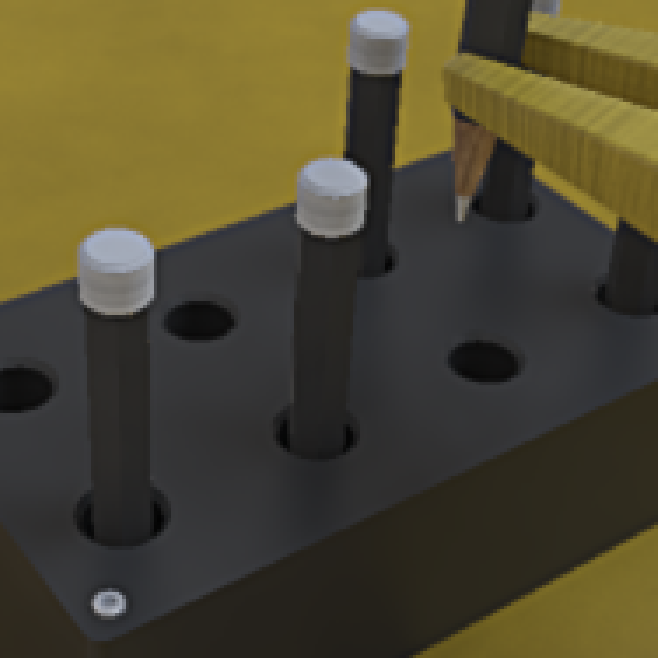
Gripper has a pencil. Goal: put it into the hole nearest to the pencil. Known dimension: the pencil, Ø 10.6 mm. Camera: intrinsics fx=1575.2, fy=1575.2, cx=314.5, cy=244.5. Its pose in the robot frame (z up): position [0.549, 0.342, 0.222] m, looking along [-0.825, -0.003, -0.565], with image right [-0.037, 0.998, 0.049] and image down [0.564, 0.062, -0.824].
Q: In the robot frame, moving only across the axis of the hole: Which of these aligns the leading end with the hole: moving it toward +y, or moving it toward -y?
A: +y

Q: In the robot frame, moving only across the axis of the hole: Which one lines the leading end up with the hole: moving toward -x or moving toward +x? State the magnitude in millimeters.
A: 0.0 mm

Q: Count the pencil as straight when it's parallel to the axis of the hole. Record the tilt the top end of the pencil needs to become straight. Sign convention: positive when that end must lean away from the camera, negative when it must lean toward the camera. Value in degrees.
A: 2.5°

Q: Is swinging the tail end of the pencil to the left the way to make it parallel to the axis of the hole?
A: Yes

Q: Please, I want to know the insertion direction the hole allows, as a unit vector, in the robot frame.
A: [0.00, 0.00, -1.00]

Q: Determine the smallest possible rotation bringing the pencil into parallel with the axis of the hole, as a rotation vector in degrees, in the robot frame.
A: [2, -3, 0]

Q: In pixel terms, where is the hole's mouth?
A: [484, 356]

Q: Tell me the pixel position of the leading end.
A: [459, 218]

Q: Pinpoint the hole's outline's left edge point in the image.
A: [449, 352]

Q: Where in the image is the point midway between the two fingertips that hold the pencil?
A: [479, 52]

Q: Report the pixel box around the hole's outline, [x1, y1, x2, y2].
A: [449, 335, 519, 379]

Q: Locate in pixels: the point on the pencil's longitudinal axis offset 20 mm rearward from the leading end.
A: [477, 121]

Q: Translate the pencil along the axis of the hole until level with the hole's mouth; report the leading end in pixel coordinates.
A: [443, 354]
